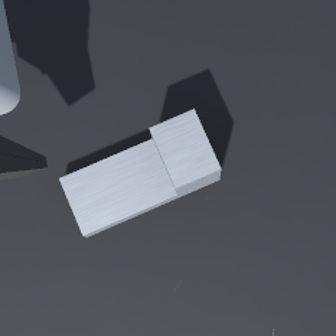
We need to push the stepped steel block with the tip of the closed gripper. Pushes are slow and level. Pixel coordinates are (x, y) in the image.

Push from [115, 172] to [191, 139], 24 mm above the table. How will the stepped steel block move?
It slides, and turns clockwise by about 15° (seen from above).
